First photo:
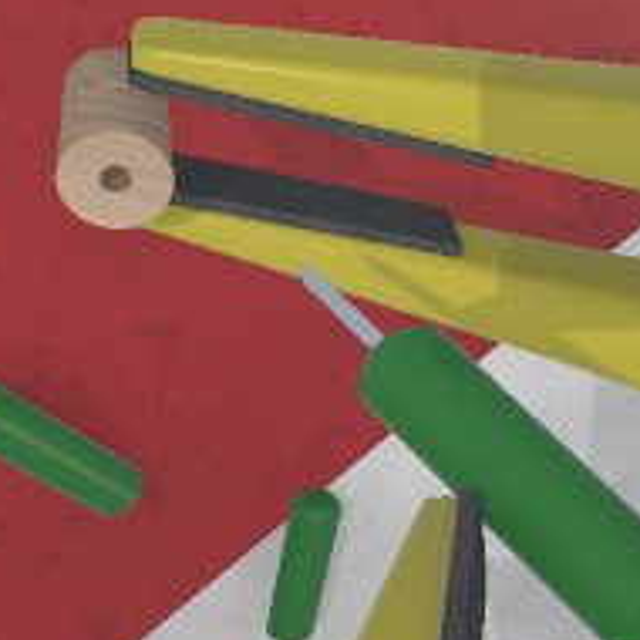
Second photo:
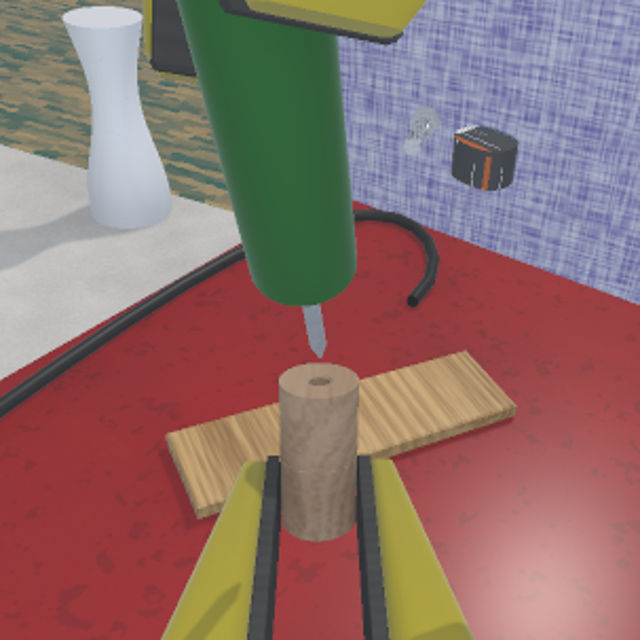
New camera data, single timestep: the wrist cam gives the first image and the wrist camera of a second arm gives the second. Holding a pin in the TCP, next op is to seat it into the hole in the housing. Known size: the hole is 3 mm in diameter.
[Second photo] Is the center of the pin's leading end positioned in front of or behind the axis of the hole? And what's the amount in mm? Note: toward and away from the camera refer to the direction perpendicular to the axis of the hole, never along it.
17.7 mm in front

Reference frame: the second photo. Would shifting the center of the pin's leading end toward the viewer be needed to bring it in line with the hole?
No

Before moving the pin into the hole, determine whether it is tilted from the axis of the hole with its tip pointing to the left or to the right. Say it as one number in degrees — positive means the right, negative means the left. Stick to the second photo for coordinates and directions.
6

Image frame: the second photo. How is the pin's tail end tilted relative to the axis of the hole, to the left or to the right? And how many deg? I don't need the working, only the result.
6 degrees left

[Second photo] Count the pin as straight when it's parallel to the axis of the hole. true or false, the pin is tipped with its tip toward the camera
false

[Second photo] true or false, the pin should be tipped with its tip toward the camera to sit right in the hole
true
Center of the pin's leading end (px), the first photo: (296, 263)
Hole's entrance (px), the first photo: (115, 181)
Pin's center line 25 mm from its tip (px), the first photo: (450, 412)
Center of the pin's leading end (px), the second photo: (320, 357)
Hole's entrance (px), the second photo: (319, 380)
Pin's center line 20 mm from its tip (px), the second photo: (300, 247)
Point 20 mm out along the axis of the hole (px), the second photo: (319, 244)
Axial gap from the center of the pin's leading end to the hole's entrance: 11.7 mm
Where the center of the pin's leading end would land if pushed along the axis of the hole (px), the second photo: (320, 443)
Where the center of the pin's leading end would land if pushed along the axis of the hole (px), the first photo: (285, 212)

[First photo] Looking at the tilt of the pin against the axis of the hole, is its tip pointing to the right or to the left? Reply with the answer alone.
Left
